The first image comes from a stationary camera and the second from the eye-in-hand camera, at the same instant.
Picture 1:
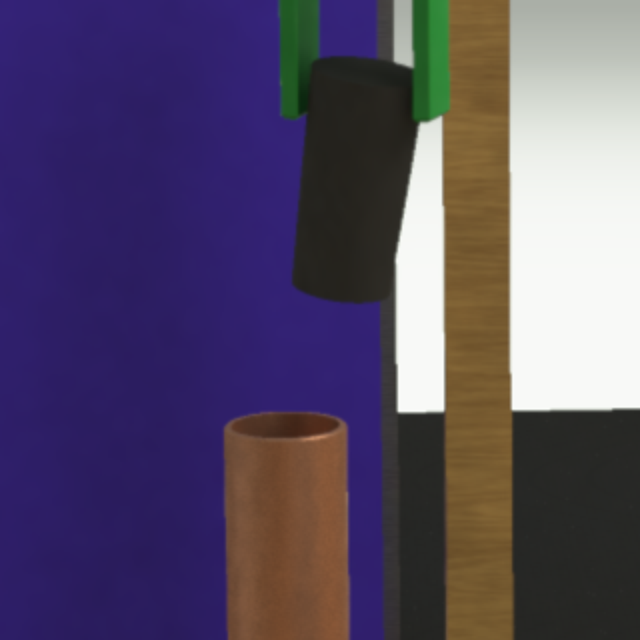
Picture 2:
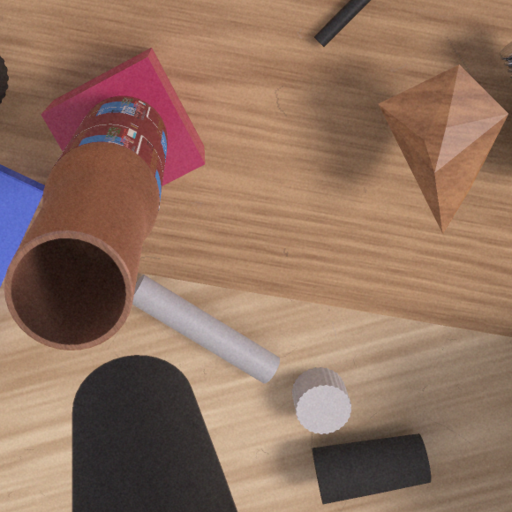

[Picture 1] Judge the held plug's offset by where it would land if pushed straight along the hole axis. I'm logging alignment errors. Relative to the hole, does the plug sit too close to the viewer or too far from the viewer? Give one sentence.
It sits too close to the viewer.

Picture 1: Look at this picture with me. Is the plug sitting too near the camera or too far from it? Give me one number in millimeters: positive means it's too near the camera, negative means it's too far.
+12 mm

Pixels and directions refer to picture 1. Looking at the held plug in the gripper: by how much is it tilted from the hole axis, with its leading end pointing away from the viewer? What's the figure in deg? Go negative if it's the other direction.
6.9

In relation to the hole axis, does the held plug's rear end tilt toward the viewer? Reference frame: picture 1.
yes

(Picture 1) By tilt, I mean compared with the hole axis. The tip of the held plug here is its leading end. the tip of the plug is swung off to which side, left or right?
left

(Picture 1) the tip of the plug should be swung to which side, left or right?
right

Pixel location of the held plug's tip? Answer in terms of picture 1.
(341, 287)

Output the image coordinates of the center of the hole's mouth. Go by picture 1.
(285, 425)

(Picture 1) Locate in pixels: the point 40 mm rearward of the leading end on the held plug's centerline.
(366, 96)

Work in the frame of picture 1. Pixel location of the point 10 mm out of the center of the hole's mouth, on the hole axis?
(284, 377)

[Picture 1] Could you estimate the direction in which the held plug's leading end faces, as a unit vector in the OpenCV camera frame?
[-0.14, 0.96, 0.24]

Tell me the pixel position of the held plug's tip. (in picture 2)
(134, 408)

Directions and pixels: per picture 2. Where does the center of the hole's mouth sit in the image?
(68, 292)

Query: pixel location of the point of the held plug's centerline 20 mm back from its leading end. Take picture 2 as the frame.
(148, 487)

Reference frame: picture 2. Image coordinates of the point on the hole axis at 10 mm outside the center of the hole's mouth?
(61, 313)

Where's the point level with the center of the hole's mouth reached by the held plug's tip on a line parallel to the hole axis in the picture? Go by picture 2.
(144, 328)

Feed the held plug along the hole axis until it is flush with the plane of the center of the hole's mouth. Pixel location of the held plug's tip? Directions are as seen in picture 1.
(342, 437)

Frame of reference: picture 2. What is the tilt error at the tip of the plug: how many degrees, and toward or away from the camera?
1.8° toward the camera

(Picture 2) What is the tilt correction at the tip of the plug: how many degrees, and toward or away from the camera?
1.8° away from the camera
